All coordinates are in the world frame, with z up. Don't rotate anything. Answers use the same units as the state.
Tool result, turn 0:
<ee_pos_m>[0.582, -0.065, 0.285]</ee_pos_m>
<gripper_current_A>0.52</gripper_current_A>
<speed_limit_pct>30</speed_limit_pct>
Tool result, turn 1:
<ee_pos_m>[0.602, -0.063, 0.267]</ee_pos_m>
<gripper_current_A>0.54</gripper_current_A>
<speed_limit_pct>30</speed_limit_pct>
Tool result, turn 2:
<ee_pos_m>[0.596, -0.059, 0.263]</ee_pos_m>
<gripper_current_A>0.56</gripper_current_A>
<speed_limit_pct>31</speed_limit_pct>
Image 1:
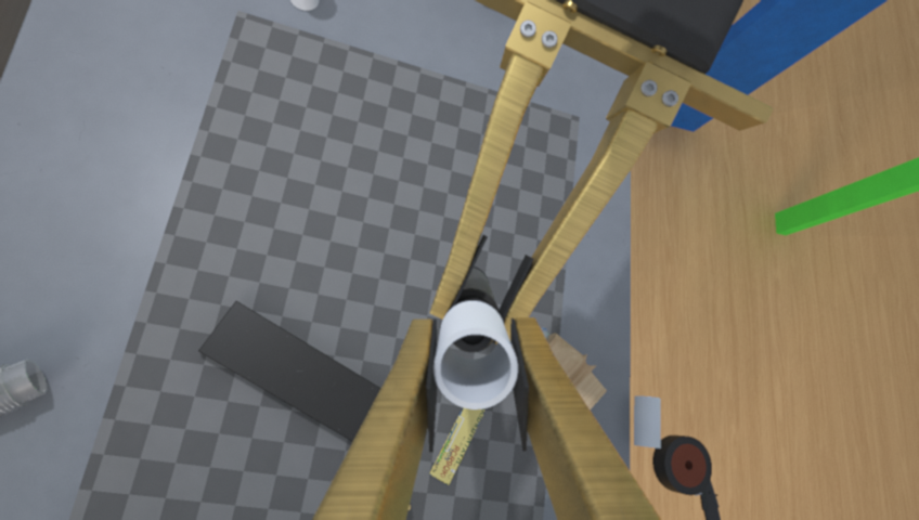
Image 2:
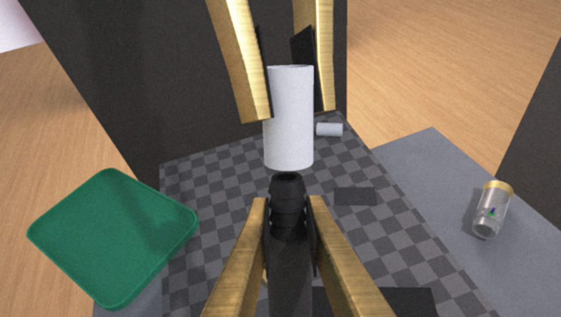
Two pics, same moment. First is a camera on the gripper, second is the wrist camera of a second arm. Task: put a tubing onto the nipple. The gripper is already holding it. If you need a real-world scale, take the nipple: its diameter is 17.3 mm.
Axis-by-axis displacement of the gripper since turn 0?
[0.014, 0.006, -0.022]
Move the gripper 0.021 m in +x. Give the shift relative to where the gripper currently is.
[0.021, 0.000, 0.000]
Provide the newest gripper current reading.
0.56 A
